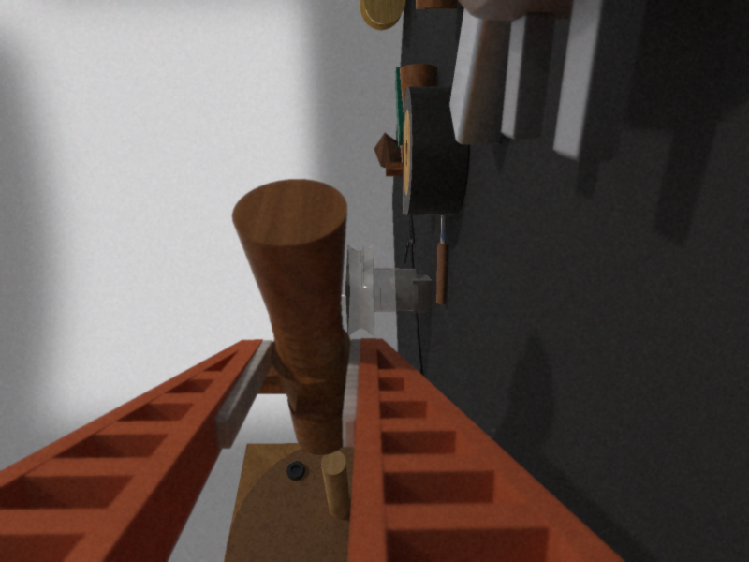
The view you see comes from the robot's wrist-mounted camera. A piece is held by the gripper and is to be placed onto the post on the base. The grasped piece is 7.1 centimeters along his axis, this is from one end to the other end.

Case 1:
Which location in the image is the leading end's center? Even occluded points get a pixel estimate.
(323, 428)
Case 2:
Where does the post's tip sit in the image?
(333, 462)
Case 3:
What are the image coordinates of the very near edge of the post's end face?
(335, 474)
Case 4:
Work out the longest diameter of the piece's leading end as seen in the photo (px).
57 px
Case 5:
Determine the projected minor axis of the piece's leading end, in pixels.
50 px
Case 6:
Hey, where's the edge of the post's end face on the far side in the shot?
(331, 450)
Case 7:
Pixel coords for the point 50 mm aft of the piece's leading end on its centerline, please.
(303, 299)
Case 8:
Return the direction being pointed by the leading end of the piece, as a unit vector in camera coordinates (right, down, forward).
[0.00, 0.72, 0.69]
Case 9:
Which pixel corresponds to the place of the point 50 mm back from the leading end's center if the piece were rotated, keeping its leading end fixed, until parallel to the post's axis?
(303, 299)
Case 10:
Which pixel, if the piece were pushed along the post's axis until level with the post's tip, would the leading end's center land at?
(328, 460)
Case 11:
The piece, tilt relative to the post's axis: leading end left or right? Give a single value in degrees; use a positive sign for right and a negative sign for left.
0.0
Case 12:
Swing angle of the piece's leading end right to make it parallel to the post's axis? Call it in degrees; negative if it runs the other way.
0.0
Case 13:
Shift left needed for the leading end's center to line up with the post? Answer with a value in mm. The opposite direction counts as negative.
-1.5
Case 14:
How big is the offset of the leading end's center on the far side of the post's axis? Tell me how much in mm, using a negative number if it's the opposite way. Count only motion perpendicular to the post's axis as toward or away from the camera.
0.8
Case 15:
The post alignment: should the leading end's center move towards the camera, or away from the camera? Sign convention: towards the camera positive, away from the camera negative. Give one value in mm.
0.8
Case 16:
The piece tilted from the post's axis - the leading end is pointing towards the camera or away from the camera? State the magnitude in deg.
0.0 degrees
